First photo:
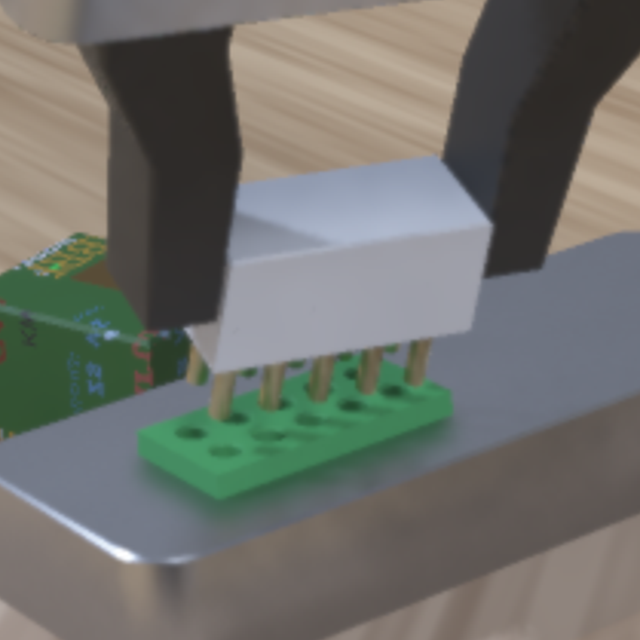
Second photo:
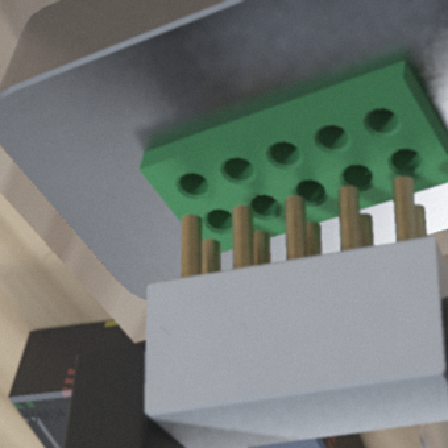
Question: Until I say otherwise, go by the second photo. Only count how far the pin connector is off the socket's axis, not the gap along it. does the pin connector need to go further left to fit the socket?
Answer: yes
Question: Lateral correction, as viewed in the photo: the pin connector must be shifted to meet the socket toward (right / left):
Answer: Left
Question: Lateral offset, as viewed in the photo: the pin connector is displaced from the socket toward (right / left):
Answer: Right
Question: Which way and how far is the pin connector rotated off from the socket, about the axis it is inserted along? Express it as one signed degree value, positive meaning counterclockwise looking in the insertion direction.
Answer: -12°
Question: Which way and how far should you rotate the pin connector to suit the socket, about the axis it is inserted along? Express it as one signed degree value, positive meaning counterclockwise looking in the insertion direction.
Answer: +12°
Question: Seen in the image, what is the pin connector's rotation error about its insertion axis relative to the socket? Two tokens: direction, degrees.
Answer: clockwise 12
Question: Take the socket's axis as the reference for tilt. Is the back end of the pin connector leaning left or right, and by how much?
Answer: Right, 10°
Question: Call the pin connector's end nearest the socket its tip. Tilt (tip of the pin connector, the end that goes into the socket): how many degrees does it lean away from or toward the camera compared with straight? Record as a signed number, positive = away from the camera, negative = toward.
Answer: -15°
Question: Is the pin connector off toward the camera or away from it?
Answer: away
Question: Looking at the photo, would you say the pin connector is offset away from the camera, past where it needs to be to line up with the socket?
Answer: Yes
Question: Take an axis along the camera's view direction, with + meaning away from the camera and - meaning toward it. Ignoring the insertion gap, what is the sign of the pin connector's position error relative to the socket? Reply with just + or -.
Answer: +
